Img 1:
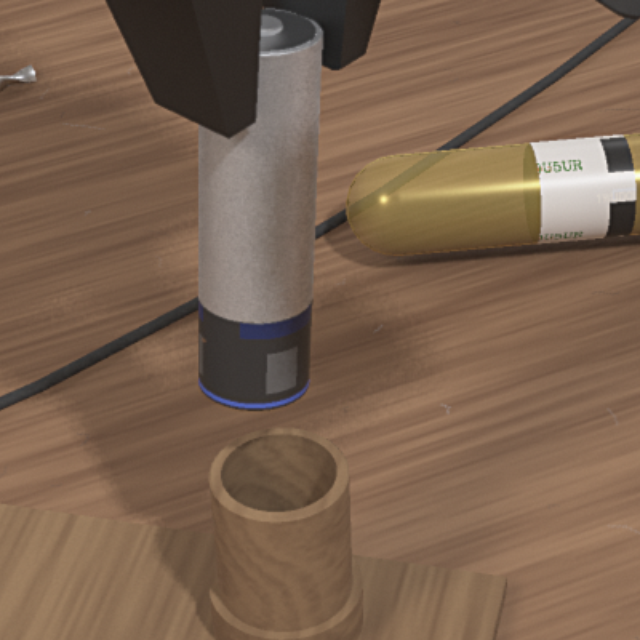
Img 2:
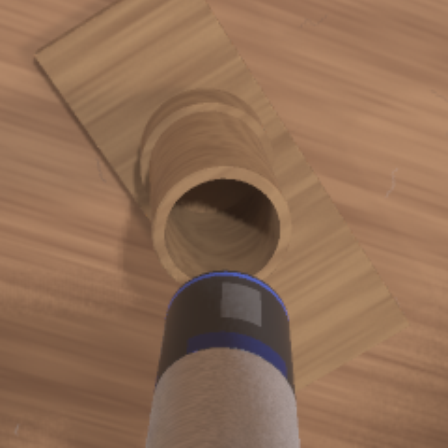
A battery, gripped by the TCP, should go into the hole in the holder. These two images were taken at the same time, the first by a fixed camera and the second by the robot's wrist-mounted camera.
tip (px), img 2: (227, 322)
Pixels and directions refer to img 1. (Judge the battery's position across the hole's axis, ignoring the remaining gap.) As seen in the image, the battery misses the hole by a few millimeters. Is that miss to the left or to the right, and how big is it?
To the left, 3.7 mm
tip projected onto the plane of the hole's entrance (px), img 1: (258, 453)
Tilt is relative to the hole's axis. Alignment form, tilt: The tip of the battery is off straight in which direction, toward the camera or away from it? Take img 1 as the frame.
The tip is off straight by 7° toward the camera.
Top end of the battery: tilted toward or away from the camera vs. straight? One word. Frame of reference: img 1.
away
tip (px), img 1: (253, 382)
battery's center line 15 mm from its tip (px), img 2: (224, 388)
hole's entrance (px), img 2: (222, 232)
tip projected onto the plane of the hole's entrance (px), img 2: (216, 265)
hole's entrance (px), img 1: (278, 472)
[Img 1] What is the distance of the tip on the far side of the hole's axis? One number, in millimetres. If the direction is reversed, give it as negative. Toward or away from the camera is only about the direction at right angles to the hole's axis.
5.9
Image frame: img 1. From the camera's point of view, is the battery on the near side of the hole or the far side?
The far side.
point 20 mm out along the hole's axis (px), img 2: (236, 294)
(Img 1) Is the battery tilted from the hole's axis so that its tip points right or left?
left
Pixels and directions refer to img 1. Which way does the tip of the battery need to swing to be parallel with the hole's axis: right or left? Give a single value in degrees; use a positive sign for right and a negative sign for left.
4
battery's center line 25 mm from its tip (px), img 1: (255, 265)
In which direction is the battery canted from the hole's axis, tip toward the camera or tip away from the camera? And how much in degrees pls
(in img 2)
toward, 1 degree
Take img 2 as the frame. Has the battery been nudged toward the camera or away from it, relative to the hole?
Away from it
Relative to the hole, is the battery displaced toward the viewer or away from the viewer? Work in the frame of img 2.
Away from the viewer
